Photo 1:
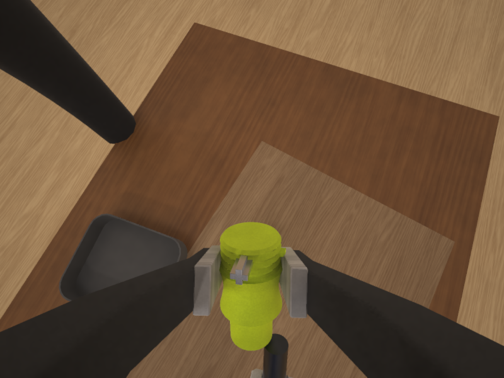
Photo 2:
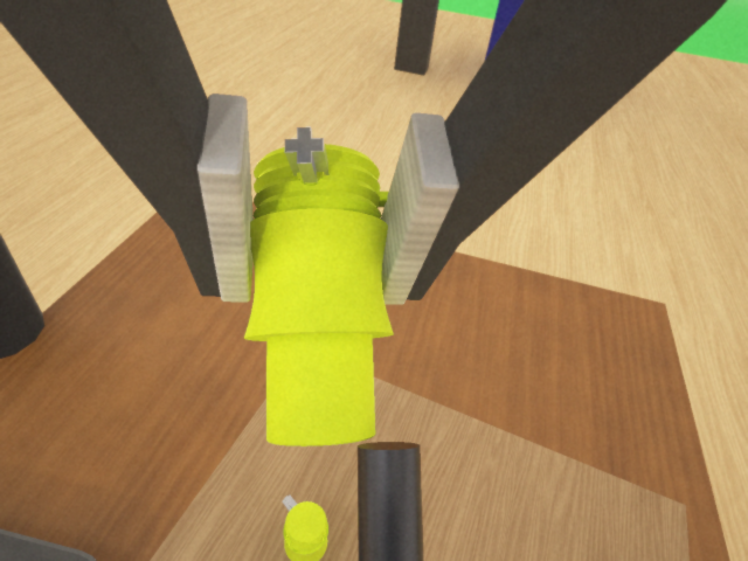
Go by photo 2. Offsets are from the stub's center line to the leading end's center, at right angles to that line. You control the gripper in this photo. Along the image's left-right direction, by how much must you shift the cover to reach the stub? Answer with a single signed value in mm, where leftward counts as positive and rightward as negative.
-13.5 mm
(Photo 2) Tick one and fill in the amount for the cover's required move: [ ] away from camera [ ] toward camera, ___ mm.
Toward camera, 3.5 mm
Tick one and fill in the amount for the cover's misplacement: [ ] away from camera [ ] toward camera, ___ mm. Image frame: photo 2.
Away from camera, 3.5 mm
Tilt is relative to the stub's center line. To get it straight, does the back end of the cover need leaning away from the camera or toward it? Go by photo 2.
Away from the camera
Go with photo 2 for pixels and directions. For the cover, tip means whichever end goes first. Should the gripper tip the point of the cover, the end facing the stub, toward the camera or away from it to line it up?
Toward the camera
